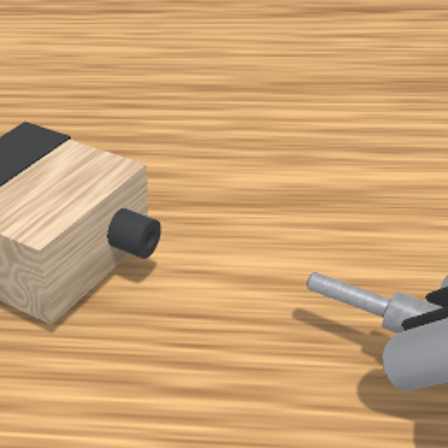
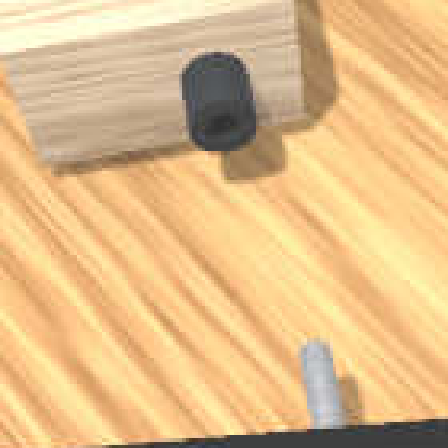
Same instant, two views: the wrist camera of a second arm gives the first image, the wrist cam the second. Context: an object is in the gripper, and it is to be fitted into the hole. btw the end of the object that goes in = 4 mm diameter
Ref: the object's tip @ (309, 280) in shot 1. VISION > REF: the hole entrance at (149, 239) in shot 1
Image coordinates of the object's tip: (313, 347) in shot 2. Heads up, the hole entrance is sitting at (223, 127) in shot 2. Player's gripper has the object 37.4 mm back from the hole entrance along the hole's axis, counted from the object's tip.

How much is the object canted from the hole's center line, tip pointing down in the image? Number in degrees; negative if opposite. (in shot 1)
0
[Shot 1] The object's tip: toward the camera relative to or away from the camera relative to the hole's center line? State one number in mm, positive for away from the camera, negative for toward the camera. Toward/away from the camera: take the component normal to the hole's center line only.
+5
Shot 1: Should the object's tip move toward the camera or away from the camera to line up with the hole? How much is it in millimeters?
Toward, 5 mm
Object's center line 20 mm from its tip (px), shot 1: (399, 313)
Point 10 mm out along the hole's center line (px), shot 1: (186, 253)
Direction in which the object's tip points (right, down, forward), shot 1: [-0.82, -0.38, 0.43]
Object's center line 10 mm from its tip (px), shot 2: (327, 416)
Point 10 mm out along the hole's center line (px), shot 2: (233, 184)
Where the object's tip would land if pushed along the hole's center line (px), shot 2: (266, 120)
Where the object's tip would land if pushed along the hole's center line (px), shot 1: (163, 226)
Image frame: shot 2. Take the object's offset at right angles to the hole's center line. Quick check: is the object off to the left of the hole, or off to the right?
It's off to the right.
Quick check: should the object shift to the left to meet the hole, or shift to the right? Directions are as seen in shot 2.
It should shift to the left.
